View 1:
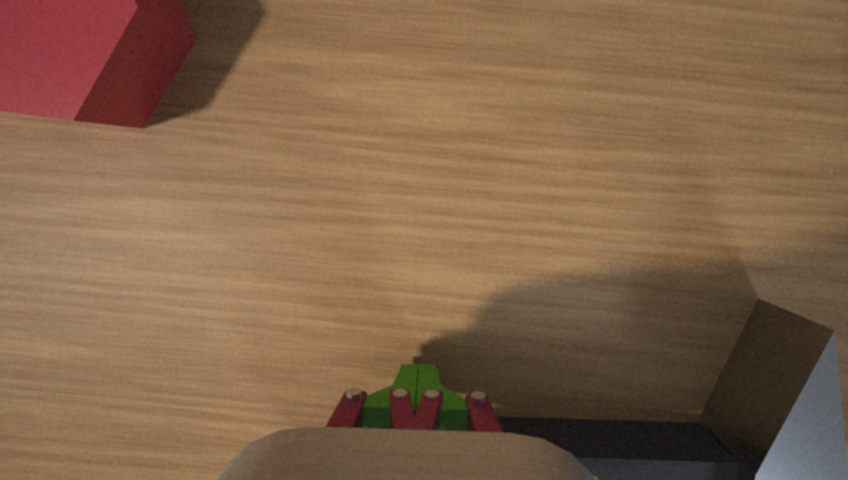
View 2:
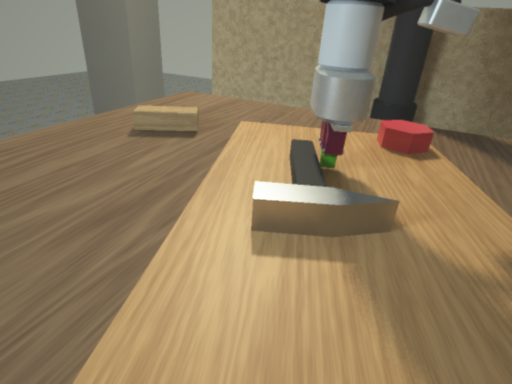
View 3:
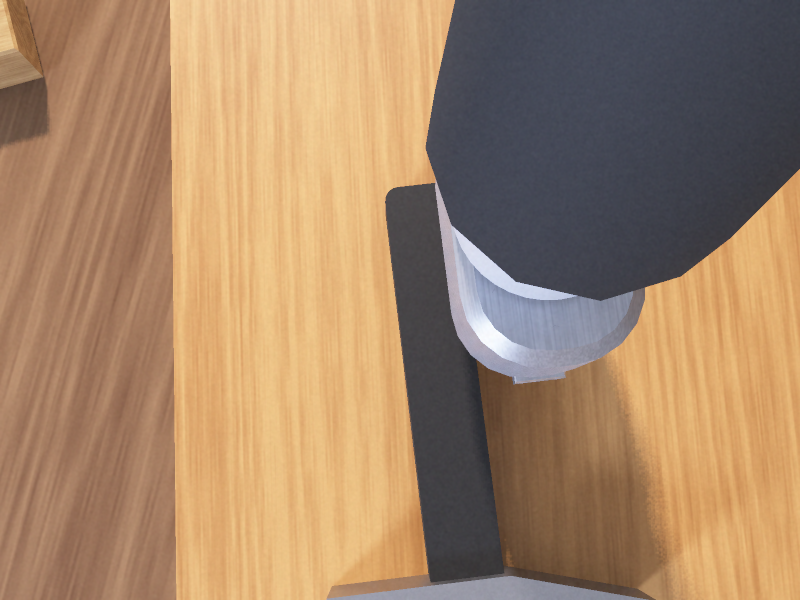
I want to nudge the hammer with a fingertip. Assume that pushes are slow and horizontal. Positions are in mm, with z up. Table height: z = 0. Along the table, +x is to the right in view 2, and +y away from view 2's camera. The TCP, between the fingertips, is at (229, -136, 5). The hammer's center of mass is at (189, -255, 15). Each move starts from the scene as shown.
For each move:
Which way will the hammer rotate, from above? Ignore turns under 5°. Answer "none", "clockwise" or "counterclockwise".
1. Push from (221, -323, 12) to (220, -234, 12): counterclockwise
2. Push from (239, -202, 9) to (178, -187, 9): counterclockwise
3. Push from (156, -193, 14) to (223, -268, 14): clockwise
